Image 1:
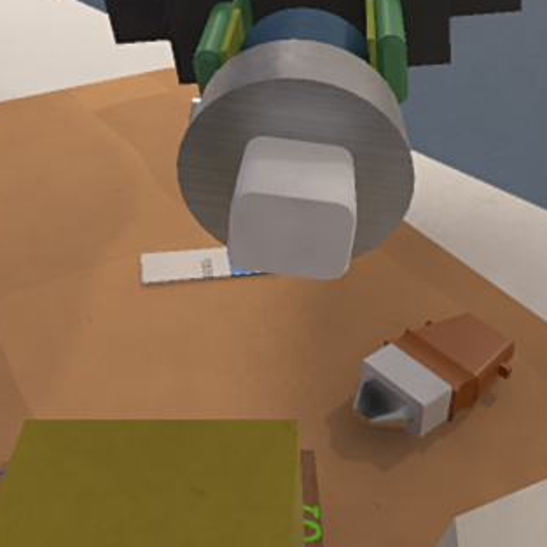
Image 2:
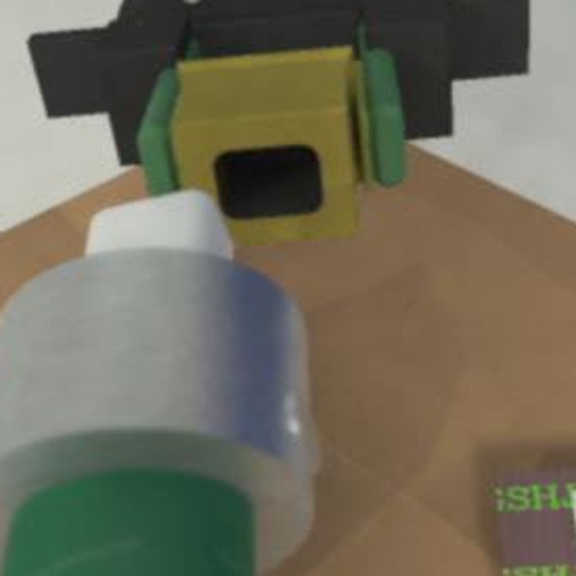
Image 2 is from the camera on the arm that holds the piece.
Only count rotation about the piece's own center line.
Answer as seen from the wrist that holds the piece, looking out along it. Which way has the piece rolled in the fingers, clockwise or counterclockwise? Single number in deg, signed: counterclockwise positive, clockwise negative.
13.5
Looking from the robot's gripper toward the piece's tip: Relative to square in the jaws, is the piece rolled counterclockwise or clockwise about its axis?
Counterclockwise
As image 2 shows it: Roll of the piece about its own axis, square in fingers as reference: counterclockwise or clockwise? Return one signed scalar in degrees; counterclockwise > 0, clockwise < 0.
13.5
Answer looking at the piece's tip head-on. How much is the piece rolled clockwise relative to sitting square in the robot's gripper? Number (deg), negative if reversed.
13.5
